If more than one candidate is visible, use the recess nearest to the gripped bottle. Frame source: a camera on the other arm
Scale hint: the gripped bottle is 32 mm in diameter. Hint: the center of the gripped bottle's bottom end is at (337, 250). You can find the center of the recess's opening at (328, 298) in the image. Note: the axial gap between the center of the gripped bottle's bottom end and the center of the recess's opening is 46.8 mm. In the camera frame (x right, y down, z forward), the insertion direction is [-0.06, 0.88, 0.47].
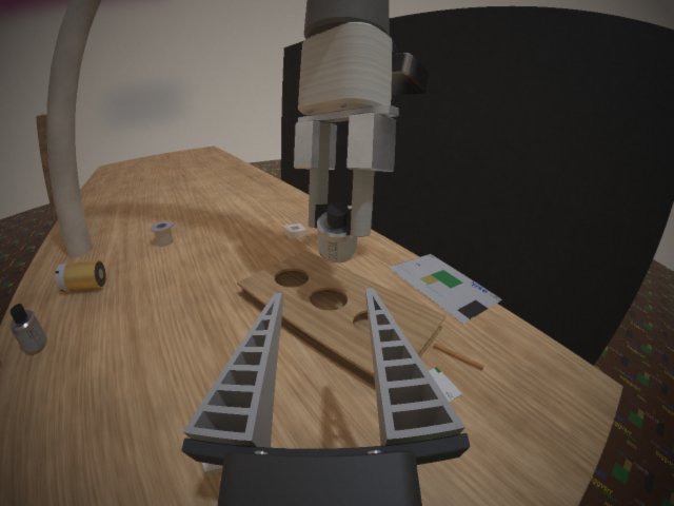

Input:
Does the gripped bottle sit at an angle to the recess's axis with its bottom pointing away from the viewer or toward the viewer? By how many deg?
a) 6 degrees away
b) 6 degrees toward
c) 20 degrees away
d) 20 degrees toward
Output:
c
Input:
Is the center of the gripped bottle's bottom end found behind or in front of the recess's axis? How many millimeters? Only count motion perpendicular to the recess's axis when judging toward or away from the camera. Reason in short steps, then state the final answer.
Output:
Bottom at (337, 250), recess at (328, 298)
Gap along the axis ≈ 46.8 mm
Pushed straight in, it lands at (334, 294)
Its miss has a component of 3.9 px away from the viewer
Scale that way ≈ 0.65 px/mm
Offset = 3.9 / 0.65 = 6.0 mm
Answer: 6.0 mm behind
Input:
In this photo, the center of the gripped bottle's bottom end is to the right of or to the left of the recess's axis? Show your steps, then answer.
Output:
Bottom at (337, 250), recess at (328, 298)
Gap along the axis ≈ 46.8 mm
Pushed straight in, it lands at (334, 294)
Its miss has a component of 5.8 px to the right
Scale that way ≈ 1.09 px/mm
Offset = 5.8 / 1.09 = 5.3 mm
Answer: Right
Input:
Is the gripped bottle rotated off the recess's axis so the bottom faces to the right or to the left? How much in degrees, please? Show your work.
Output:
Bottom at (337, 250)
30 mm back along its center line: (337, 224)
If it were straight, that would be at (339, 217)
The difference has a component of 1.7 px to the left
At about 1.27 px/mm, that's 1.7 / 1.27 = 1.3 mm
Its top leans asin(1.3 / 30) = 2° that way, so its bottom points to the right
Answer: 2 degrees right
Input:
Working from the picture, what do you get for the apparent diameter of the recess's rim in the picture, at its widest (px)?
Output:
38
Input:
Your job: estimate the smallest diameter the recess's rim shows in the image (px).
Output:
23
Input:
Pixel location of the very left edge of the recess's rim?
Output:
(309, 297)
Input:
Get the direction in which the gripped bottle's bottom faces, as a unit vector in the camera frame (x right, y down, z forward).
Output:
[0.00, 0.66, 0.75]
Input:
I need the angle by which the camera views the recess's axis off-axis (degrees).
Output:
53
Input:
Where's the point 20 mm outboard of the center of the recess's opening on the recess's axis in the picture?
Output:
(329, 280)
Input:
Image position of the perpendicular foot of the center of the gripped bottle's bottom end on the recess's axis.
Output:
(330, 253)
